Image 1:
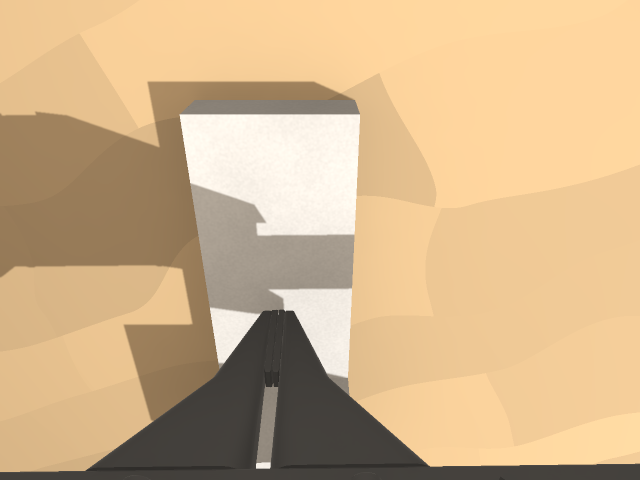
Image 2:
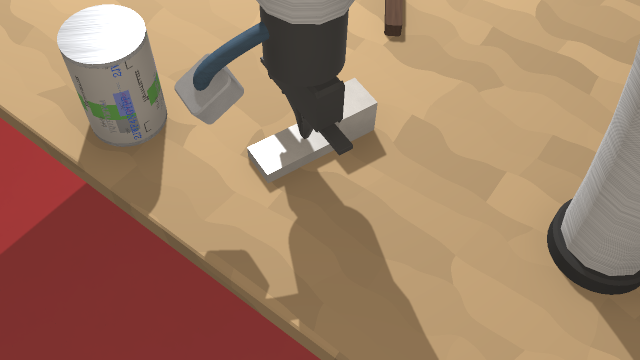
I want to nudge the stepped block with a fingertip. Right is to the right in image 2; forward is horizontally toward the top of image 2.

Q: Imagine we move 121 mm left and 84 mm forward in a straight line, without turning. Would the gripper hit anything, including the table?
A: Yes.
